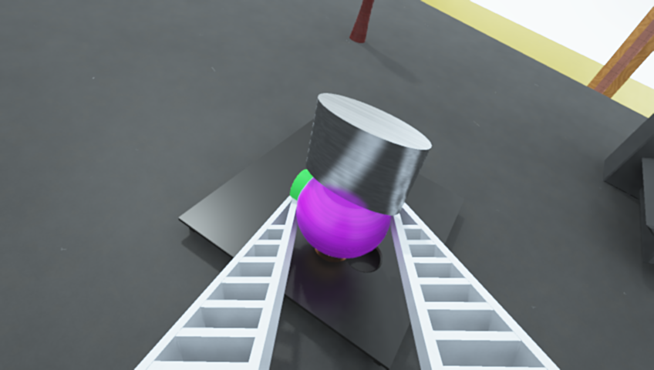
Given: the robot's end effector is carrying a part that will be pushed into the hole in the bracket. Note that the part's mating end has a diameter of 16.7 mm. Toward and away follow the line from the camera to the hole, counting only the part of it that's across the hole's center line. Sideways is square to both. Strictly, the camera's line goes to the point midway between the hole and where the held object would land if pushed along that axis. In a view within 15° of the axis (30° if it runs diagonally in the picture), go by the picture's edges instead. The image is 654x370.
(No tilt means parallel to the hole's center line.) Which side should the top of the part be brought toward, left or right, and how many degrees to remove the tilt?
Right, 3°

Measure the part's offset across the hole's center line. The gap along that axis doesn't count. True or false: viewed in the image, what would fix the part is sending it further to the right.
True

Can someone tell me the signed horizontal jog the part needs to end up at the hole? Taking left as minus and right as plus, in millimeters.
+14 mm

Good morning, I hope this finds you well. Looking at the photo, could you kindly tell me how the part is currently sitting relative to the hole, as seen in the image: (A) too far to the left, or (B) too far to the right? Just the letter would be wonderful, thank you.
A
